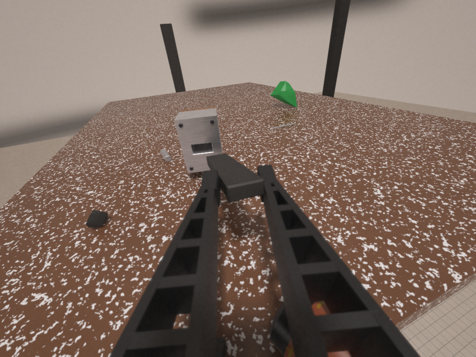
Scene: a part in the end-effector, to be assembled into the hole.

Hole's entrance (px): [202, 148]
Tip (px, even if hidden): [216, 158]
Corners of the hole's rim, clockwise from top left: [190, 145], [211, 142], [213, 151], [193, 154]
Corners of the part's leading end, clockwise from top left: [207, 157], [224, 154], [225, 160], [208, 163]
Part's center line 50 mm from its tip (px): [225, 168]
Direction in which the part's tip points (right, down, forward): [-0.25, -0.27, 0.93]

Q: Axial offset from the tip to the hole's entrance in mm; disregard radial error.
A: Unclear from this far: about 0 to 19 mm. A closer look would help.
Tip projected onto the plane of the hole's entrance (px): [216, 153]

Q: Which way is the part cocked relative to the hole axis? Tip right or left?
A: Left

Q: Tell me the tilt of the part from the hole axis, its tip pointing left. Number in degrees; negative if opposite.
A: 6

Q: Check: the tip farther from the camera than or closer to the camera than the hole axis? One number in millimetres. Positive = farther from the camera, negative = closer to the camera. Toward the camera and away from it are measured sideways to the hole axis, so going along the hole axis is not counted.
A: 4.4

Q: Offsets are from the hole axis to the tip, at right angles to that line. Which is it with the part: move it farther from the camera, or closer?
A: Move it closer to the camera, 4.4 mm.

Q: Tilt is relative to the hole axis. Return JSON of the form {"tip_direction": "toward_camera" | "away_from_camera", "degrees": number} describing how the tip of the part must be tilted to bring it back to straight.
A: {"tip_direction": "toward_camera", "degrees": 17}

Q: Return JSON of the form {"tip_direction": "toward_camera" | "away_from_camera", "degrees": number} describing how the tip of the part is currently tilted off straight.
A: {"tip_direction": "away_from_camera", "degrees": 17}
